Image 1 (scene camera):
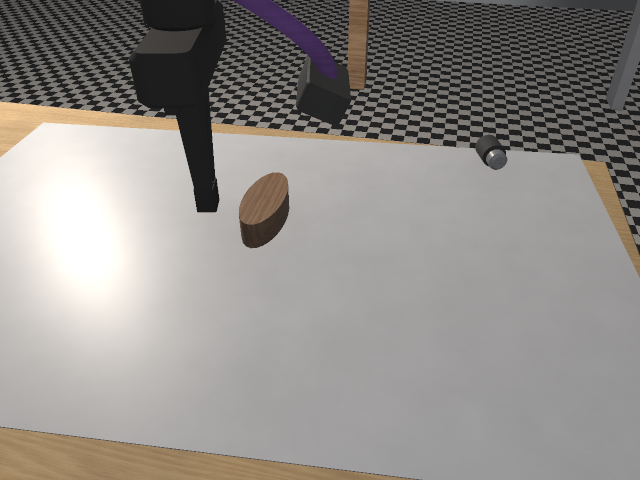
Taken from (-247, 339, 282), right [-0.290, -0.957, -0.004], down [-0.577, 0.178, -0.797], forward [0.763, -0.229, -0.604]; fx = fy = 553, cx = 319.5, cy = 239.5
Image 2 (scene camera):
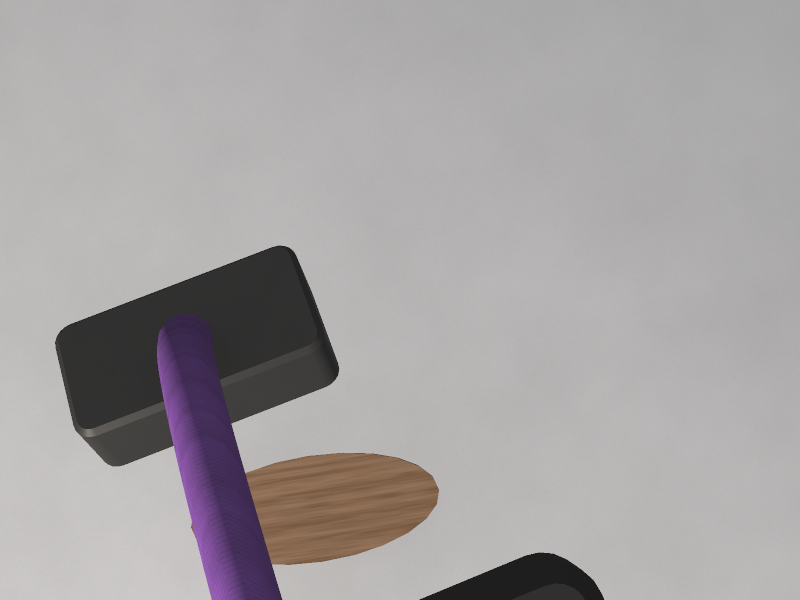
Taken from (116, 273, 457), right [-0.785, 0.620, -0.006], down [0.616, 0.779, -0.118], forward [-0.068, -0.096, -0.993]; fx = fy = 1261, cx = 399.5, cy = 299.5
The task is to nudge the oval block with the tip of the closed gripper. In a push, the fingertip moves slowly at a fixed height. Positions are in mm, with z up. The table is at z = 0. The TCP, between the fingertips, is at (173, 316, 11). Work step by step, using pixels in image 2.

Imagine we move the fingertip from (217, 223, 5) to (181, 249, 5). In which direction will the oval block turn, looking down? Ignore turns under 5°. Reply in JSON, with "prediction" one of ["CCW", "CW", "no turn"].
Center of mass: (317, 507)
Path: (97, 517) to (219, 511)
The line of the push goes through the center of mass.
That leaves almost no lever to turn it.
Answer: {"prediction": "no turn"}
